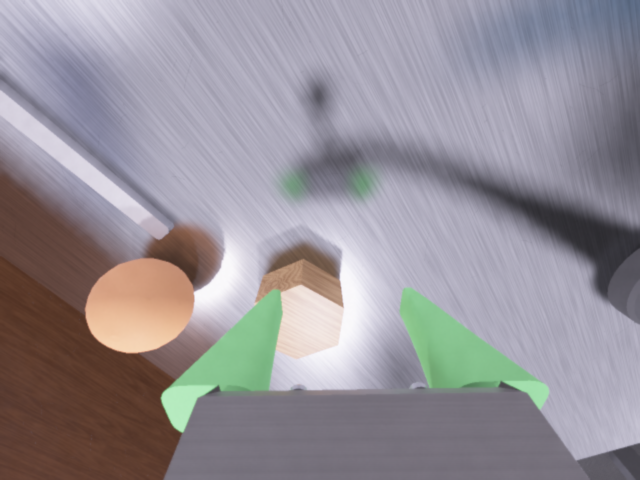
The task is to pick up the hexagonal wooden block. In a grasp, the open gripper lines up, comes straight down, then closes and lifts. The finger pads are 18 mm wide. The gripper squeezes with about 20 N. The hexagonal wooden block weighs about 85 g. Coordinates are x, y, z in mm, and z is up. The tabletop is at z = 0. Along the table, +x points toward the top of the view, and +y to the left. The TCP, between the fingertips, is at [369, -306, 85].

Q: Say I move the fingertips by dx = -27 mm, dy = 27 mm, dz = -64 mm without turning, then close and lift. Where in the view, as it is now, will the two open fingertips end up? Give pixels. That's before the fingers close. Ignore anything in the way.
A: [258, 274] and [338, 273]

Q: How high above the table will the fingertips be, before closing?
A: 21 mm

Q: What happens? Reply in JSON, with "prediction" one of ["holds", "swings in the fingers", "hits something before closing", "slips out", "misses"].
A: {"prediction": "slips out"}

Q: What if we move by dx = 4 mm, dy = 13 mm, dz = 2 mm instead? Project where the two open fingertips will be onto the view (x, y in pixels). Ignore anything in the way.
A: [255, 298] and [377, 297]

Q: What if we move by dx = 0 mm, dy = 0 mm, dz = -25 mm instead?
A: [286, 274] and [389, 273]

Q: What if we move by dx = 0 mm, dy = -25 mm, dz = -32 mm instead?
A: [328, 268] and [427, 266]

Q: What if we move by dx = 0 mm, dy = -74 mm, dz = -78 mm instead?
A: [389, 235] and [469, 234]

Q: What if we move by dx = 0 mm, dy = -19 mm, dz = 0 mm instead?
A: [318, 302] and [437, 300]

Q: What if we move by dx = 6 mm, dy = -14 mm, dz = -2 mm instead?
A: [309, 289] and [428, 288]

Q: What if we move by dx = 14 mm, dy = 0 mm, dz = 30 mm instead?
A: [270, 325] and [426, 322]

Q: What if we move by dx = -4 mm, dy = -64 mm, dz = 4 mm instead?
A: [408, 313] and [528, 311]
